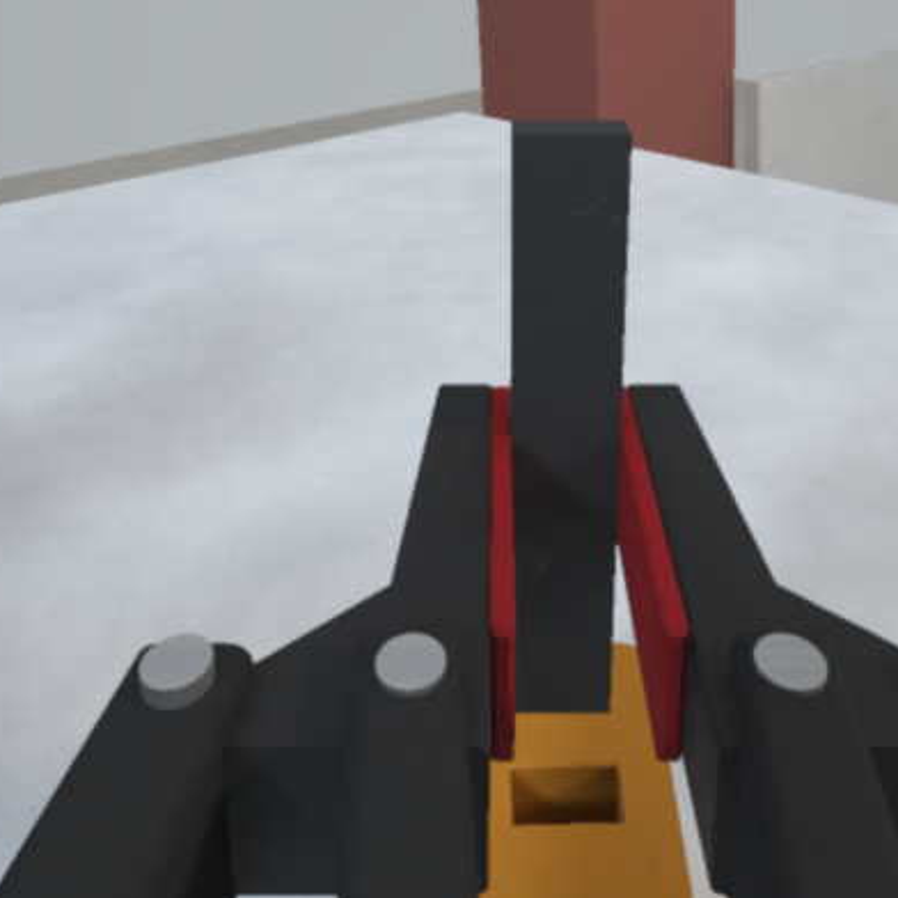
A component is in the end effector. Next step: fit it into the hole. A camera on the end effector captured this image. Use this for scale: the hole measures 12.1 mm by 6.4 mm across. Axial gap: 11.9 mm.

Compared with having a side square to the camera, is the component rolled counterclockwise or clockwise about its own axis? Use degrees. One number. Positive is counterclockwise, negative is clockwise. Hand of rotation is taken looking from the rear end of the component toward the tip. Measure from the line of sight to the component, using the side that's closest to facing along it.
4.6
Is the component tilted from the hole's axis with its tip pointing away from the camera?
No
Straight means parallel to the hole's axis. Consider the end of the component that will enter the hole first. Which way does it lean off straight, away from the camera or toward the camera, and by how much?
Toward the camera, 2.1°
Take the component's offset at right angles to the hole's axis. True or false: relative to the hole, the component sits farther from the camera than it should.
True
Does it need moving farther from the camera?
No.
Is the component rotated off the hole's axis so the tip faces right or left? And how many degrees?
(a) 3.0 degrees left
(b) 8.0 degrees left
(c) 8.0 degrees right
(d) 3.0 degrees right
a
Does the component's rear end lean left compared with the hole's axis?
No
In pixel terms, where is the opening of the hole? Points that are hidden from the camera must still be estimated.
(563, 792)
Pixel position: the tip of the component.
(558, 693)
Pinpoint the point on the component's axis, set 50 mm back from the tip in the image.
(567, 262)
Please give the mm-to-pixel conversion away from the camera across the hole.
8.9
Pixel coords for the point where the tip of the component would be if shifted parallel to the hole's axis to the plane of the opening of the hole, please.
(562, 777)
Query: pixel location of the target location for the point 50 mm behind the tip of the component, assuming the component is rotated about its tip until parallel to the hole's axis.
(540, 271)
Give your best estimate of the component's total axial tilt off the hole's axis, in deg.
3.6 degrees
